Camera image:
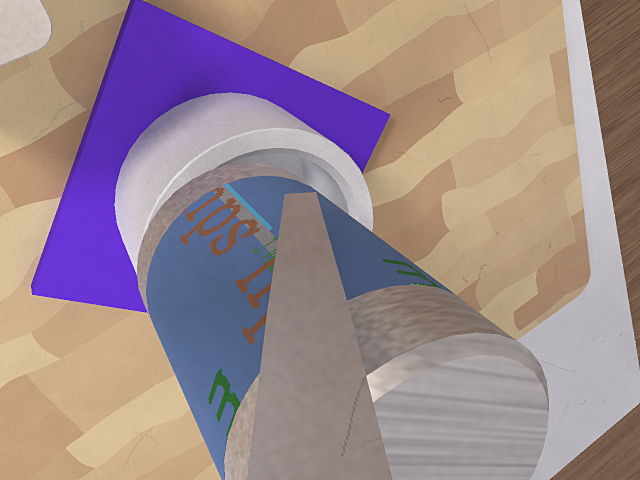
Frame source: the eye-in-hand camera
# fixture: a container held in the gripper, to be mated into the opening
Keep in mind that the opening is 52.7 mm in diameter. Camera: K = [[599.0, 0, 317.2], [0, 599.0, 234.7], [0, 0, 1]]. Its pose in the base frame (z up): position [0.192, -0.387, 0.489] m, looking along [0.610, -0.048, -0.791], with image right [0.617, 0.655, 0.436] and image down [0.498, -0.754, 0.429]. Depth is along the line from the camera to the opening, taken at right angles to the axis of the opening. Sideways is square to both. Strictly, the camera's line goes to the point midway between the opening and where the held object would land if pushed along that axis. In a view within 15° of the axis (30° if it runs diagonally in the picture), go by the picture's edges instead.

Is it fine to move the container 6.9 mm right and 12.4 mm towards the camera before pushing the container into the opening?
Not yet. That move goes the wrong way. Move the container 6.9 mm right and 12.4 mm away from the camera. Then guide it straight in.
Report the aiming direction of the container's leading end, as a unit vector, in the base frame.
[0.02, -0.04, -1.00]
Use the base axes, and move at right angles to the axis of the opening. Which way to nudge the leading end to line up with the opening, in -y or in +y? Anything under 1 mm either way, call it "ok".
+y
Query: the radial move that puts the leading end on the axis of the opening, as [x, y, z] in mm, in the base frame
[13.7, 3.7, 0.0]
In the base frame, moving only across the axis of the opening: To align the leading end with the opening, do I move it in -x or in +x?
+x
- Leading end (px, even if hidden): (237, 256)
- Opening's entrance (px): (266, 249)
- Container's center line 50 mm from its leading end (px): (336, 379)
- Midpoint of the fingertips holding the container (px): (309, 328)
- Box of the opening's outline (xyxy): [168, 155, 352, 332]
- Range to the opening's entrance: 16.1 cm
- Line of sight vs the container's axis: 32.8°
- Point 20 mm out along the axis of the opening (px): (297, 286)
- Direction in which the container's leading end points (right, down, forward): [-0.45, -0.39, 0.80]
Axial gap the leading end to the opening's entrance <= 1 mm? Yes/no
No
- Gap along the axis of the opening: 12.4 mm
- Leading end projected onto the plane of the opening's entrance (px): (221, 234)
